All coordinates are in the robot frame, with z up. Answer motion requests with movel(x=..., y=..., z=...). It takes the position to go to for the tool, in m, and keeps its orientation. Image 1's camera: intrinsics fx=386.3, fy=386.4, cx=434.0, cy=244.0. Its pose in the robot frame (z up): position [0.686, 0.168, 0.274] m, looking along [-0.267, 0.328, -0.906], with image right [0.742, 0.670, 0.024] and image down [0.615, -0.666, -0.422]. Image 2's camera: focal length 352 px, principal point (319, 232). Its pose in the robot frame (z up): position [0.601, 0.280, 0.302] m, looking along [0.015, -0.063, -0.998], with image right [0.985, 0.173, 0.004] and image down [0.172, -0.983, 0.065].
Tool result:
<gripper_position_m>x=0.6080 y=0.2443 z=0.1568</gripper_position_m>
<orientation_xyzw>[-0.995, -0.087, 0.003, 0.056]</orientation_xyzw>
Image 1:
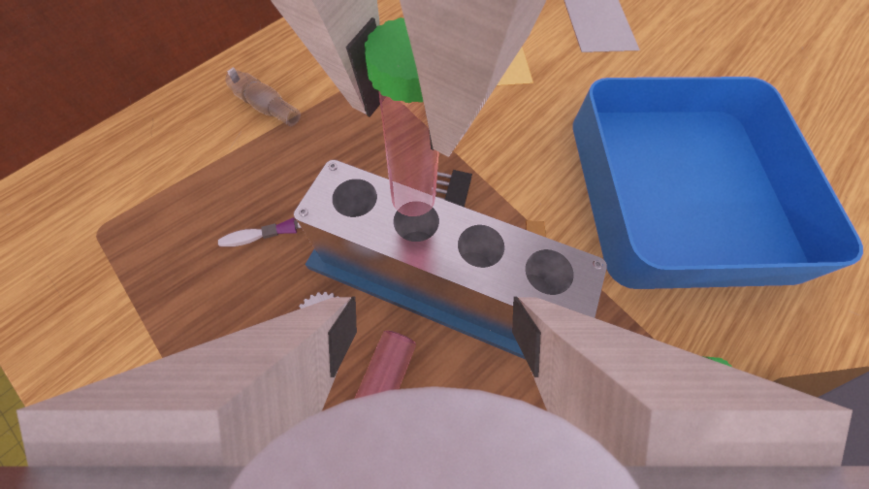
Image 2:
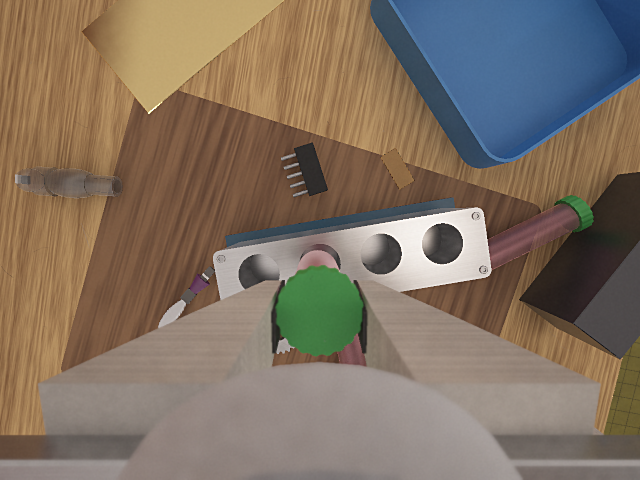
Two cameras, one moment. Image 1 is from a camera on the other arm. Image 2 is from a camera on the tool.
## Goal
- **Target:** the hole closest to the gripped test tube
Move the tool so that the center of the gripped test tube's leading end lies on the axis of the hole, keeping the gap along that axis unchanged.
movel(x=0.6096, y=0.2442, z=0.1568)
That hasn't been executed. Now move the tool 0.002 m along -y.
movel(x=0.6080, y=0.2423, z=0.1568)
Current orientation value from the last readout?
[-0.995, -0.087, 0.003, 0.056]
